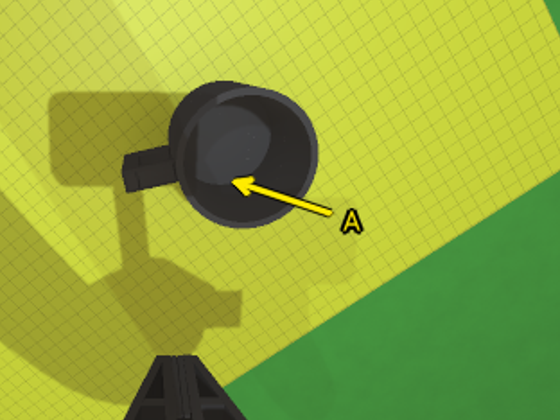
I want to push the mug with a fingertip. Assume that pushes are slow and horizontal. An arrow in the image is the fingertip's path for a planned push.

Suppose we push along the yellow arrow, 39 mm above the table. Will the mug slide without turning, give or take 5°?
No

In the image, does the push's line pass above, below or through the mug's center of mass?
Below it

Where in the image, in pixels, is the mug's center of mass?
[219, 147]

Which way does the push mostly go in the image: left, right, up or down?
left

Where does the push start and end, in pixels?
From [329, 213] to [235, 181]
